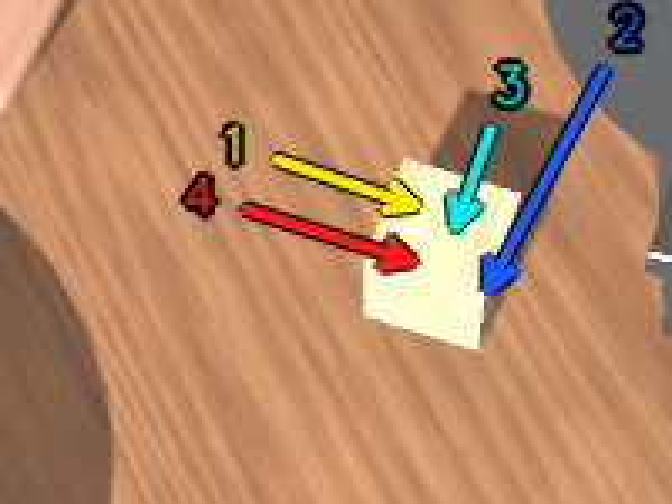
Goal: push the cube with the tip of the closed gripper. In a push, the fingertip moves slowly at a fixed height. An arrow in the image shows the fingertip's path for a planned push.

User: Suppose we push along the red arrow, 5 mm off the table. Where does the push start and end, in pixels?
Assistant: From (245, 209) to (411, 261)

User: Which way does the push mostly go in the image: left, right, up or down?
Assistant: right

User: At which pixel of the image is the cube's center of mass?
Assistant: (441, 255)

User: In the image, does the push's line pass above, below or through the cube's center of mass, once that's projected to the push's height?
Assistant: Through it

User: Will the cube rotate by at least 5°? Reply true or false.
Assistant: false
